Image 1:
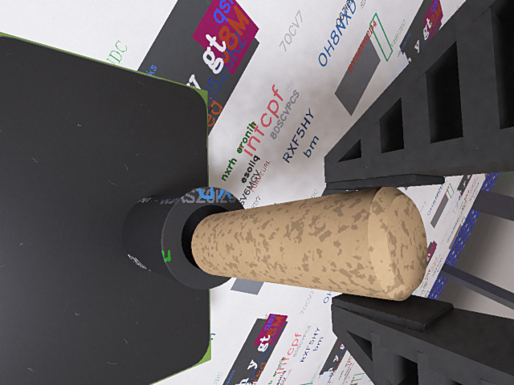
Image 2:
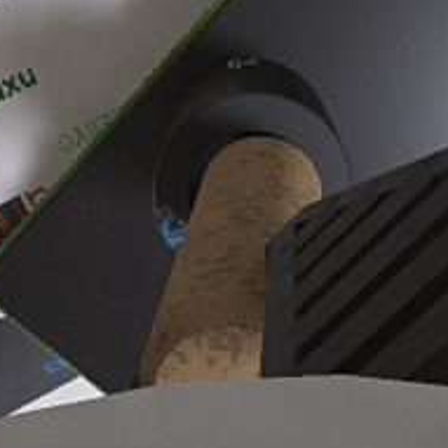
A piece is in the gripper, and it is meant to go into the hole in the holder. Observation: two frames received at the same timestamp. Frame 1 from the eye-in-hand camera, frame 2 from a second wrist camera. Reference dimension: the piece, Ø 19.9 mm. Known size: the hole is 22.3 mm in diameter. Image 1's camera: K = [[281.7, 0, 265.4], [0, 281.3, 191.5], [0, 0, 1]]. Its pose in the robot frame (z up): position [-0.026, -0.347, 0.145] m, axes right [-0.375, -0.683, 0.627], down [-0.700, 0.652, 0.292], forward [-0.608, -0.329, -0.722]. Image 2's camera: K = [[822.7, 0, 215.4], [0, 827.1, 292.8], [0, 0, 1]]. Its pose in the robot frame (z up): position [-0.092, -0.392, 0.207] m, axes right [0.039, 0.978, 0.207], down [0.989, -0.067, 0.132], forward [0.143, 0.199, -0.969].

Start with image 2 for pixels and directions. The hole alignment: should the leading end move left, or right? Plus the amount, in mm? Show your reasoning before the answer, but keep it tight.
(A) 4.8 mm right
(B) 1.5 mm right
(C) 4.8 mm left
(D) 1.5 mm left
Leading end at [261, 191], hole at [252, 195]
Gap along the axis ≈ 2.8 mm
Pushed straight in, it lands at [261, 187]
Its miss has a component of 9.0 px right
Scale that way ≈ 5.82 px/mm
Offset = 9.0 / 5.82 = 1.5 mm
Final answer: D

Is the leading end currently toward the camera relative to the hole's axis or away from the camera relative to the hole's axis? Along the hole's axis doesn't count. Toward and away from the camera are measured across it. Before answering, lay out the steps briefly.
Image 2: leading end at [261, 191], hole at [252, 195]
Image 1: leading end at [216, 243], hole at [212, 237]
Let g be the gap along the axis, d the offset away from image 2's camera, and s the offset to the right in image 2
s ≈ 1.5 mm
In image 2 it looks -0.6 mm out along the axis: 0.28 g + 0.96 d - 0.02 s = -0.6
In image 1 it looks 1.7 mm out along the axis: 0.51 g - 0.72 d - 0.46 s = 1.7
Solving: g = 2.7 mm, d = -1.4 mm
Final answer: Toward

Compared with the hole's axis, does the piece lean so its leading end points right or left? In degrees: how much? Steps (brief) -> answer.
Leading end at [261, 191]
50 mm back along its center line: [241, 336]
If it were straight, that would be at [269, 314]
The difference has a component of 28.8 px left
At about 8.82 px/mm, that's 28.8 / 8.82 = 3.3 mm
Its rear end leans asin(3.3 / 50) = 4° that way, so its leading end points right
Final answer: Right, 4 degrees

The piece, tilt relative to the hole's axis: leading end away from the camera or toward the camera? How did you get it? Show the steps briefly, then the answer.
Leading end at [261, 191]
50 mm back along its center line: [241, 336]
If it were straight, that would be at [269, 314]
The difference has a component of 22.3 px away from the camera
At about 8.03 px/mm, that's 22.3 / 8.03 = 2.8 mm
Its rear end leans asin(2.8 / 50) = 3° that way, so its leading end points toward the camera
Final answer: Toward
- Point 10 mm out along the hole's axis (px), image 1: [228, 239]
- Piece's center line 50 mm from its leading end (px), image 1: [345, 241]
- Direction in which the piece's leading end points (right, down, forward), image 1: [-0.66, 0.14, 0.74]
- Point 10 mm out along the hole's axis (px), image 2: [253, 212]
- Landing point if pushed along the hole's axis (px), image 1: [212, 243]
